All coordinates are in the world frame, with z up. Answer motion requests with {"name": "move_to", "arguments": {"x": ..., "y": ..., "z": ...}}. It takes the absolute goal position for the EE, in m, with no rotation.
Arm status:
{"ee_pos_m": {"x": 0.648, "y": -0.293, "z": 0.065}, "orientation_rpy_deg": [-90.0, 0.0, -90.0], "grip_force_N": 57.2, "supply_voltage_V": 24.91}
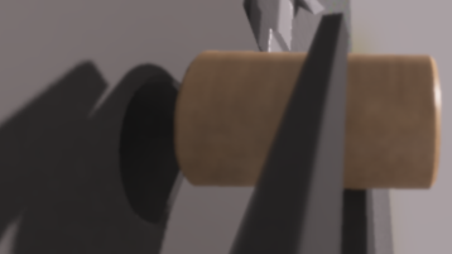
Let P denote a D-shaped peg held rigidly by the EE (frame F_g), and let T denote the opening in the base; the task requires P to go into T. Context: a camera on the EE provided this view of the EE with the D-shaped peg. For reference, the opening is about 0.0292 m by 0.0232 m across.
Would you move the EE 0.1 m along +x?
{"name": "move_to", "arguments": {"x": 0.748, "y": -0.293, "z": 0.065}}
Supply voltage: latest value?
24.91 V
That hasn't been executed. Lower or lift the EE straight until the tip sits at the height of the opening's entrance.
{"name": "move_to", "arguments": {"x": 0.648, "y": -0.293, "z": 0.057}}
